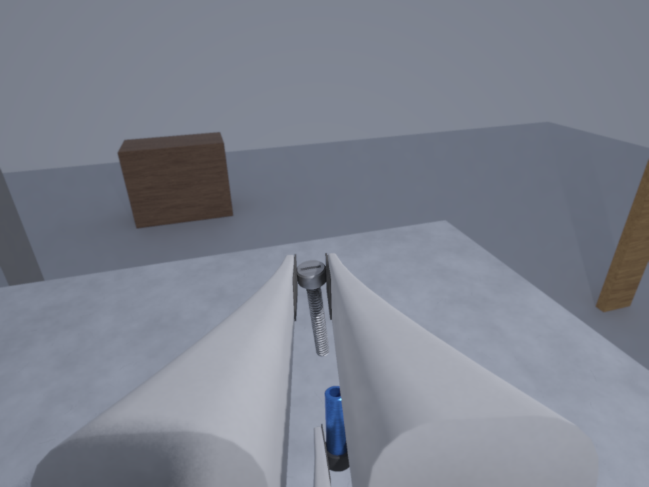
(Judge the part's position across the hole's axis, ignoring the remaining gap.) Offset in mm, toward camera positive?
-4.2 mm
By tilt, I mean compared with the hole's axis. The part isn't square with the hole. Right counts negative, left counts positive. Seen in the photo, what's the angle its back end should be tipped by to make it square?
-4°
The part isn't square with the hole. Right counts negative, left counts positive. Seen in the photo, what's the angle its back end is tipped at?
4°
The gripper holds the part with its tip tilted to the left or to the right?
The tip is tilted to the right.
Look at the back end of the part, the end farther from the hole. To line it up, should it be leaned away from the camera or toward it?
Away
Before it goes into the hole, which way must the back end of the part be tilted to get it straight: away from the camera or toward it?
The back end must be tilted 16° away from the camera.
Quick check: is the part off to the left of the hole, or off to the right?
It's off to the left.
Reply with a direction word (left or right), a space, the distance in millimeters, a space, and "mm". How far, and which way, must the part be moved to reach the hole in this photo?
right 5.4 mm
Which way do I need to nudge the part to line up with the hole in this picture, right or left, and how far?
Right, 5.4 mm
